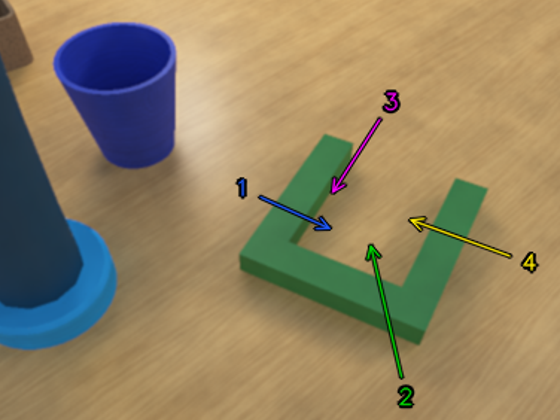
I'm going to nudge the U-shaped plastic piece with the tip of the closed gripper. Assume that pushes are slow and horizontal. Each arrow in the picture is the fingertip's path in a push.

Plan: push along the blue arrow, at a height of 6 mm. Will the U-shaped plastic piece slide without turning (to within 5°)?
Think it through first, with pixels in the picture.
The push goes from [260, 197] to [329, 228].
In the picture, it goes mostly right.
The center of mass is at [359, 240].
The push's line passes through the center of mass.
Pushing right, through the center of mass, slides it with almost no turn.
Answer: Yes
